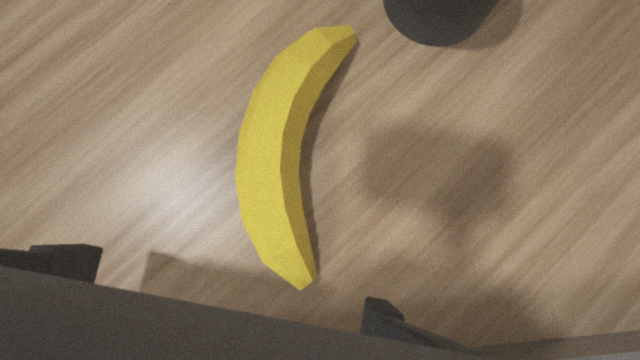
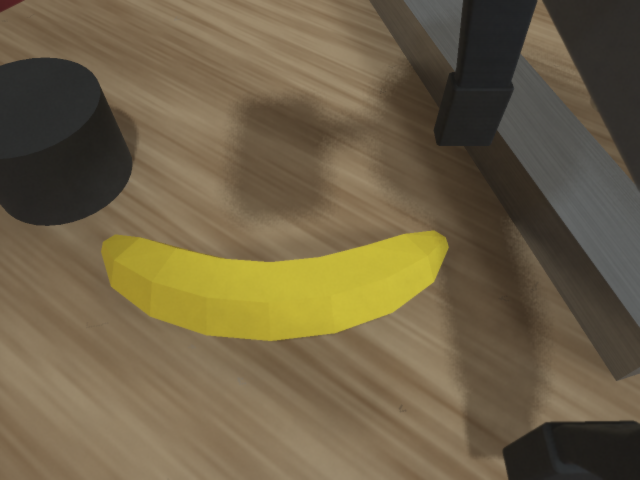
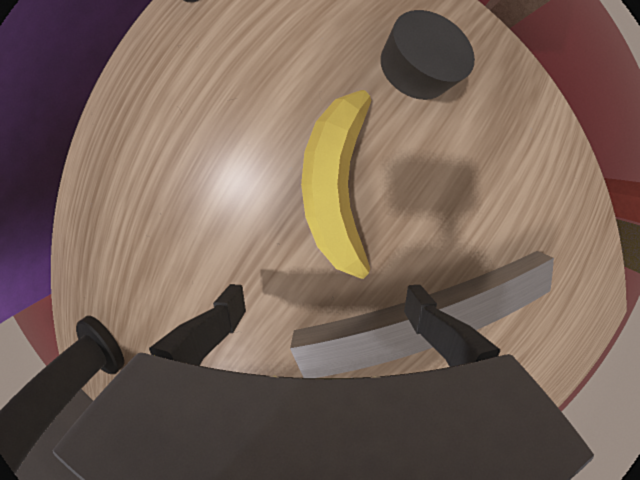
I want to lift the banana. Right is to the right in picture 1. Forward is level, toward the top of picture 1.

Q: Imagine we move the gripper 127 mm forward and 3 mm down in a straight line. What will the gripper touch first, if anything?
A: Nothing
